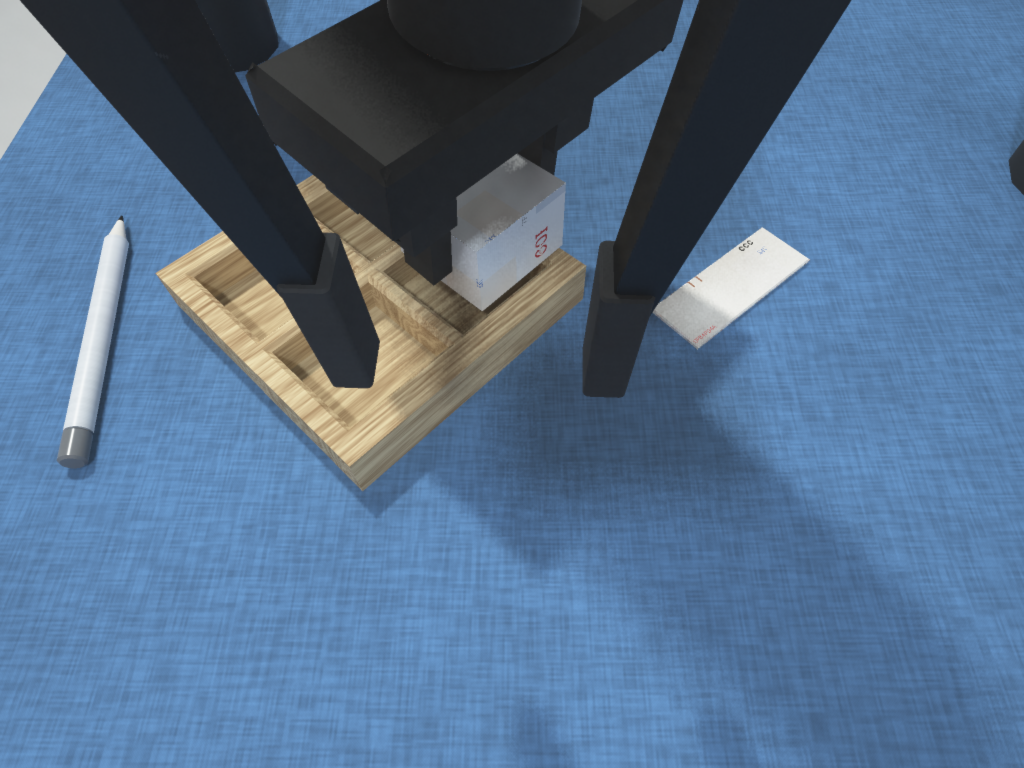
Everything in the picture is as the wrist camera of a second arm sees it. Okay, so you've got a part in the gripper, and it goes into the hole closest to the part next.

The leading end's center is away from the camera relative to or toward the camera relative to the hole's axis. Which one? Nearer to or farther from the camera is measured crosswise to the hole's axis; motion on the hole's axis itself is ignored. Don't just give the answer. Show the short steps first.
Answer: Leading end at (481, 248), hole at (464, 265)
Gap along the axis ≈ 1.9 mm
Pushed straight in, it lands at (482, 251)
Its miss has a component of 12.5 px away from the camera
Scale that way ≈ 1.83 px/mm
Offset = 12.5 / 1.83 = 6.8 mm
Final answer: away
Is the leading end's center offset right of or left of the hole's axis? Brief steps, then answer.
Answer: Leading end at (481, 248), hole at (464, 265)
Gap along the axis ≈ 1.9 mm
Pushed straight in, it lands at (482, 251)
Its miss has a component of 19.3 px right
Scale that way ≈ 2.47 px/mm
Offset = 19.3 / 2.47 = 7.8 mm
Final answer: right
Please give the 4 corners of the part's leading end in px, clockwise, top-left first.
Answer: (401, 251), (481, 192), (562, 245), (482, 311)
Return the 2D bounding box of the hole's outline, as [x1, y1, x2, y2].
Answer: [382, 207, 546, 331]
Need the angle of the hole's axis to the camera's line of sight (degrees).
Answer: 43 degrees
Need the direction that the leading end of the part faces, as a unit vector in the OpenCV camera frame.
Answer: [0.02, 0.53, 0.85]
